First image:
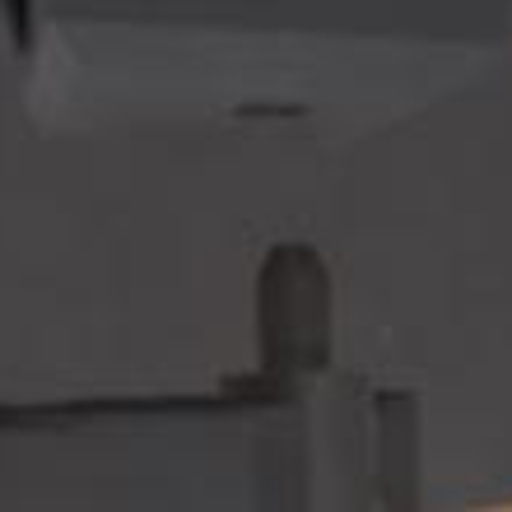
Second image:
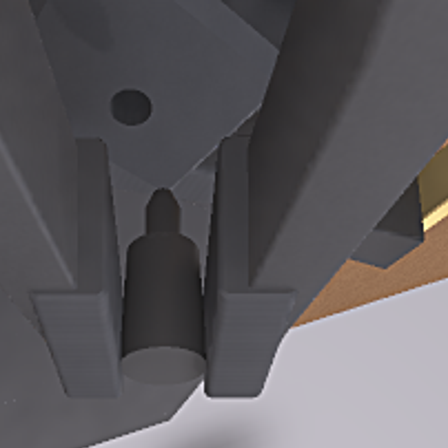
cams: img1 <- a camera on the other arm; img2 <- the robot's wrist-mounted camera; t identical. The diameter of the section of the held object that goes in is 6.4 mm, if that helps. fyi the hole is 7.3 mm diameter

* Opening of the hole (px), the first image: (272, 110)
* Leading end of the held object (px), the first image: (291, 245)
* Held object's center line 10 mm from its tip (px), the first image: (294, 364)
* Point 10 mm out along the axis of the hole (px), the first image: (271, 227)
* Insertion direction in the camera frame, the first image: [0.01, -0.98, -0.17]
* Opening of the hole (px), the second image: (130, 107)
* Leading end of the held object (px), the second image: (162, 195)
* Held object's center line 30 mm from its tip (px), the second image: (163, 363)
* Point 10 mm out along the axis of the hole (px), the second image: (130, 163)
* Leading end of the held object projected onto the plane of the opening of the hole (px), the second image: (162, 130)
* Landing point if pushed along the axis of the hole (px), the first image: (294, 97)

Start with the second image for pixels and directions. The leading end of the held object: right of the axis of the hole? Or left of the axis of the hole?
Right

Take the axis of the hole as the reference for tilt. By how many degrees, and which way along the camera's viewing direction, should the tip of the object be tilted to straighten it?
3° away from the camera

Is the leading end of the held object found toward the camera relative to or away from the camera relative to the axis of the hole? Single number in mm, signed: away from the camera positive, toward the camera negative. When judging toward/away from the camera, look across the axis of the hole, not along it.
4.5

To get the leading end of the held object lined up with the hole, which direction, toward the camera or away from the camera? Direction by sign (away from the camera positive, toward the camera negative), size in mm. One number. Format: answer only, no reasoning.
-4.5
